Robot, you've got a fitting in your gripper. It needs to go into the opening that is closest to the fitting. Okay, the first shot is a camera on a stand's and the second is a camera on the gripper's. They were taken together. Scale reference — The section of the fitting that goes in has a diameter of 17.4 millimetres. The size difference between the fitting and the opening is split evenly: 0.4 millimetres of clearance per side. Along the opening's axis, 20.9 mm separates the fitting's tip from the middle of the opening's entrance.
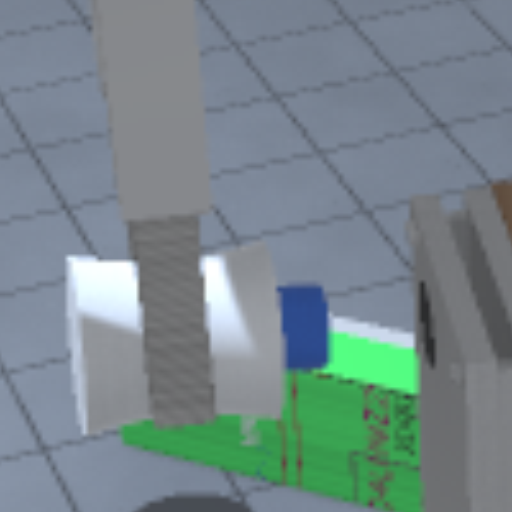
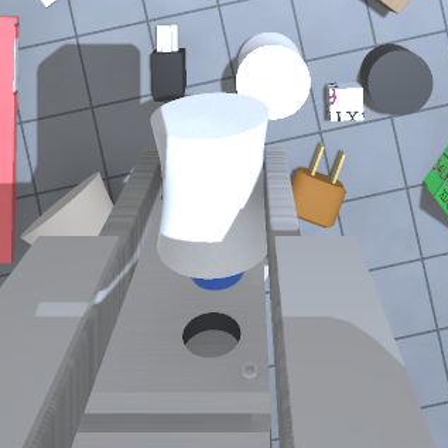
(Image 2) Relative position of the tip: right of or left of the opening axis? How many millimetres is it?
2 mm right
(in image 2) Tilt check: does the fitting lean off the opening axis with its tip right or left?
Right
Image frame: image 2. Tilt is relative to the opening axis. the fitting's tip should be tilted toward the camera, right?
yes
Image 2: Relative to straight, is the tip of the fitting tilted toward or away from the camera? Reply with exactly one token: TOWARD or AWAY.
AWAY
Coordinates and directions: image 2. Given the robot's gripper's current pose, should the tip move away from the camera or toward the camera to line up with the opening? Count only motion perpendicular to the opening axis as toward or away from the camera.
Away
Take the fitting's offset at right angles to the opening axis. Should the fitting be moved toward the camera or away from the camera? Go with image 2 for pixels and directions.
away from the camera
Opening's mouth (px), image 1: (426, 325)
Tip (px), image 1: (323, 325)
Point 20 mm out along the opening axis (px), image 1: (329, 336)
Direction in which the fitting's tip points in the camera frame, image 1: [0.98, -0.10, 0.18]
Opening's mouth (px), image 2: (211, 333)
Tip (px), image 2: (217, 270)
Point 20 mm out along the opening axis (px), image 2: (211, 270)
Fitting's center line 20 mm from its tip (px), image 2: (214, 208)
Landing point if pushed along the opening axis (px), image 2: (217, 337)
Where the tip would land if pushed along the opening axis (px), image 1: (425, 313)
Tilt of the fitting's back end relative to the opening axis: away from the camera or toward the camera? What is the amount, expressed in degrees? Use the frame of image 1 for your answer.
3.9 degrees toward
